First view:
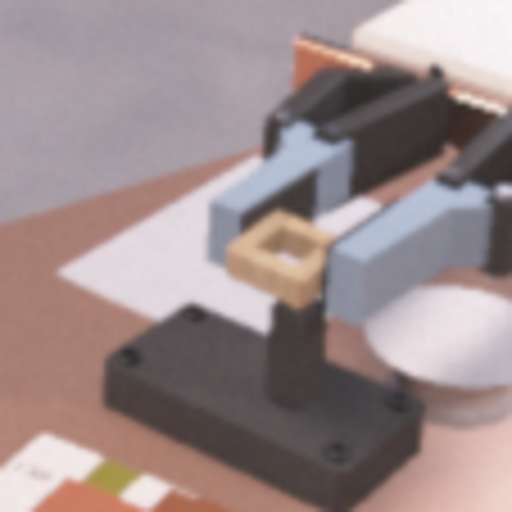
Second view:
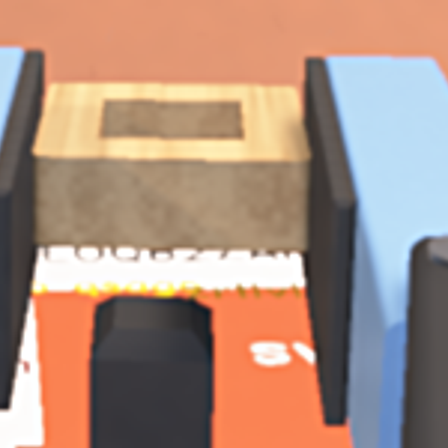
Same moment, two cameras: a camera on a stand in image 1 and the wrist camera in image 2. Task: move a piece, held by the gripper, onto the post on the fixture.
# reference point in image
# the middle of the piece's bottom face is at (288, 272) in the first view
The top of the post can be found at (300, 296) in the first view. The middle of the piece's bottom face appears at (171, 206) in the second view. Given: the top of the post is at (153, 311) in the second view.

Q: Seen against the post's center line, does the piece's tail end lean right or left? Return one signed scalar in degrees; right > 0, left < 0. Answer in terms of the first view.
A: -1
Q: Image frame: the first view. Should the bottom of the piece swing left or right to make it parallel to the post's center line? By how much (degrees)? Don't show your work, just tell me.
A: 1° left
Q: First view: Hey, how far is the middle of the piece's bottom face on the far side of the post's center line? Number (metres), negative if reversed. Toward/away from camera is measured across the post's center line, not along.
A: -0.0029
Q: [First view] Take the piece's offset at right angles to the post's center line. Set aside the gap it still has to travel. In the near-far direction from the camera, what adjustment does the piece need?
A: Move it farther from the camera.
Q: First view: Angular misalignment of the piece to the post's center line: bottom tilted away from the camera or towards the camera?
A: away
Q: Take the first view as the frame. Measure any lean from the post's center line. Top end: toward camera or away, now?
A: toward
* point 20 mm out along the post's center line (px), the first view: (305, 225)
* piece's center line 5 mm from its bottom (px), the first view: (288, 255)
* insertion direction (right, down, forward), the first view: [-0.02, 0.94, 0.34]
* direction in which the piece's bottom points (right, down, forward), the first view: [0.01, 0.92, 0.39]
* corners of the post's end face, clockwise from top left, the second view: (116, 293), (191, 296), (192, 330), (113, 327)
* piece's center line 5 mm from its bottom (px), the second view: (171, 152)
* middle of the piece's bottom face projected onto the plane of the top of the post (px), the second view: (169, 291)
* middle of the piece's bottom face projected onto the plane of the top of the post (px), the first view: (286, 301)
